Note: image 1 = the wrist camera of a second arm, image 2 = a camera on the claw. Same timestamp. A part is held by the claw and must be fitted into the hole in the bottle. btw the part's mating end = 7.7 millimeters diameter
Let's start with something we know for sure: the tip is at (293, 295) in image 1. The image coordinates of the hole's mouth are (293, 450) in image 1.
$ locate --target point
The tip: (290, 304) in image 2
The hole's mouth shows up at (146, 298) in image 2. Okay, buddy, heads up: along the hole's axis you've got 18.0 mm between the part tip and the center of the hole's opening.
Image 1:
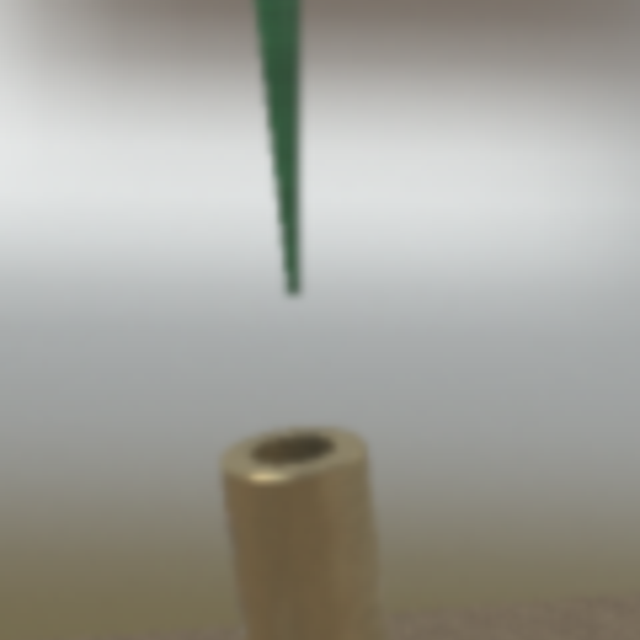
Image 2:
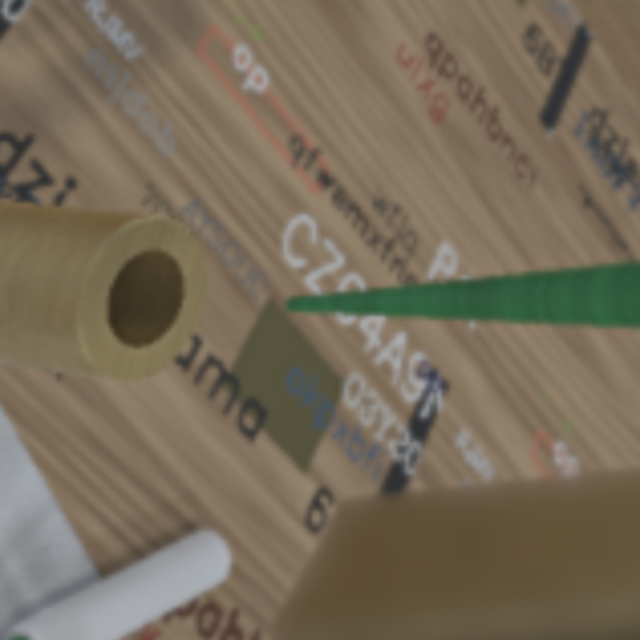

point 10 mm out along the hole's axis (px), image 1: (282, 366)
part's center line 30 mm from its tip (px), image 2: (535, 297)
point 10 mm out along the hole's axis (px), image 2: (216, 306)
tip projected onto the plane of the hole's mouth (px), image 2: (162, 289)
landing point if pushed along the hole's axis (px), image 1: (311, 448)
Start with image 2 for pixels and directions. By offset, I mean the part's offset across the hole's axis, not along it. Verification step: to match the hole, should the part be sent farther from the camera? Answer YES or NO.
NO
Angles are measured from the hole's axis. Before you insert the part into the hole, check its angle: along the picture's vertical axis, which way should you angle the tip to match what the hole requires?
Up
